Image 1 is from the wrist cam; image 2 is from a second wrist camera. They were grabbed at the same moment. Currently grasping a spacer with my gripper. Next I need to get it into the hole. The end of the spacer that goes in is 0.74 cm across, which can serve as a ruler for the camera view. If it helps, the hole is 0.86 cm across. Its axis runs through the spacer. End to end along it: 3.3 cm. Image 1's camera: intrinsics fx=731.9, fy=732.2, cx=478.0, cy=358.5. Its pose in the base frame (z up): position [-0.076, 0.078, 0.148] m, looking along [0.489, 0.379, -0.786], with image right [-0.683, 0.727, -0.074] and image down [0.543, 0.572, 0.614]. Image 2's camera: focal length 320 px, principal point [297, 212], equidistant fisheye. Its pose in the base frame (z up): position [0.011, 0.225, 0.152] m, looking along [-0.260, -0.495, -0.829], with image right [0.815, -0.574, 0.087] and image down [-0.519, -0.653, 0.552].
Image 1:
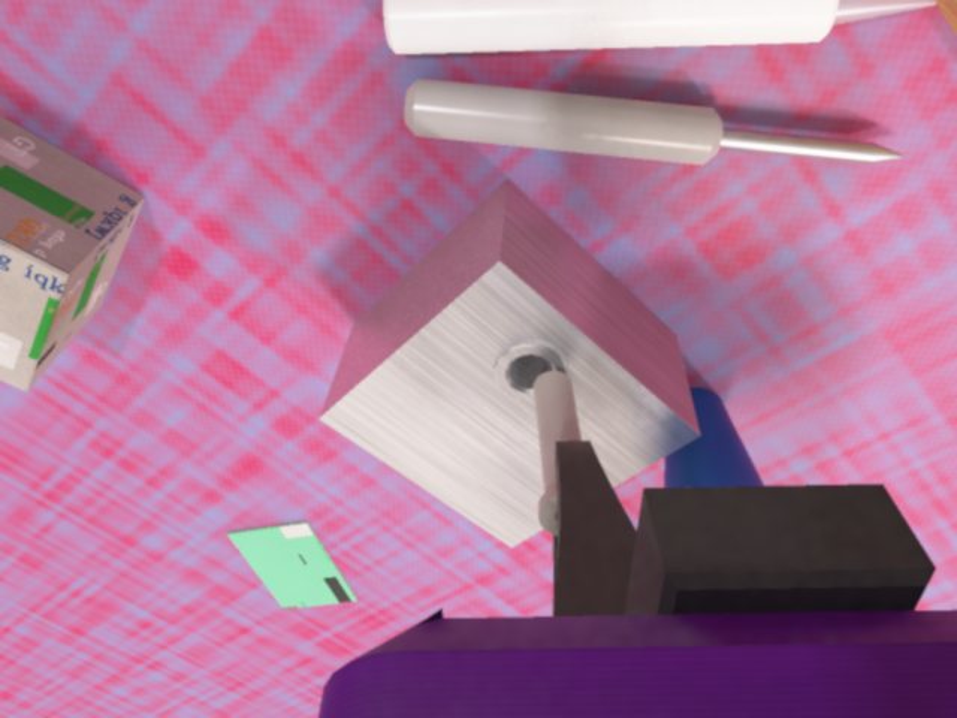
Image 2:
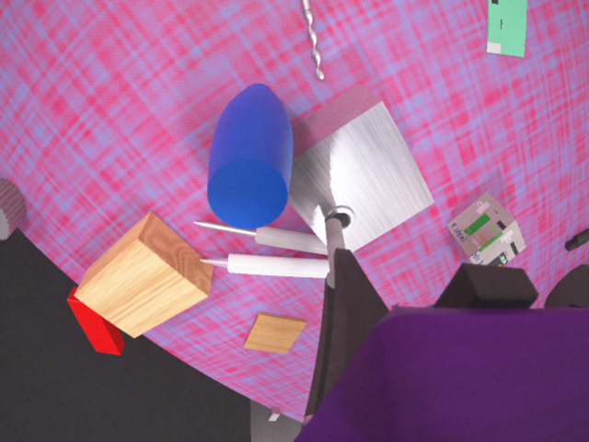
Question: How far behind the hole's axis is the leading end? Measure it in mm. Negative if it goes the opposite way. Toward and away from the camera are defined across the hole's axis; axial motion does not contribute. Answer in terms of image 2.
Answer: -2.0
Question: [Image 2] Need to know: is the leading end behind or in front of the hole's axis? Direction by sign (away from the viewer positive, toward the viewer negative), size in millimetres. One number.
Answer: -2.0
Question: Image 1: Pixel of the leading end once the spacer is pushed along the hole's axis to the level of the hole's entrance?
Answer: [552, 374]
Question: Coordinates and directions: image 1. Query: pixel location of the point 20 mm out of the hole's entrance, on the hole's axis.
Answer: [529, 447]
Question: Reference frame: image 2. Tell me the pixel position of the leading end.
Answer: [332, 225]
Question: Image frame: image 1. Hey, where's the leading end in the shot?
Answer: [552, 386]
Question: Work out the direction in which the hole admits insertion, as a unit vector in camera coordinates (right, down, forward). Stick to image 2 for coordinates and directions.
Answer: [-0.09, -0.55, 0.83]
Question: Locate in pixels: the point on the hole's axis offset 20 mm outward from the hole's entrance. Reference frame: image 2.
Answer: [350, 250]
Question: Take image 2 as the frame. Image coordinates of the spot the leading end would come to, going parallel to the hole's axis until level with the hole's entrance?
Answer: [331, 220]
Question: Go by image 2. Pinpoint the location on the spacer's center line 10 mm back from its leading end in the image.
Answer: [335, 239]
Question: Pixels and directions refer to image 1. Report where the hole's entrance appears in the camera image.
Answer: [531, 374]
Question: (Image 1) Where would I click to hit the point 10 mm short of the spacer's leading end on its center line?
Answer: [557, 420]
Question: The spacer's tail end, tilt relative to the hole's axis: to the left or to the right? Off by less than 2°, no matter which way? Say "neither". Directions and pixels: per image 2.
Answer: left
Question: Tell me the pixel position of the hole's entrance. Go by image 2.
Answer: [340, 221]
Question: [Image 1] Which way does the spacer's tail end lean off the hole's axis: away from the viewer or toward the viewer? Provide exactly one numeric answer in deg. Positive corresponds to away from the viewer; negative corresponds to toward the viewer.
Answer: -2
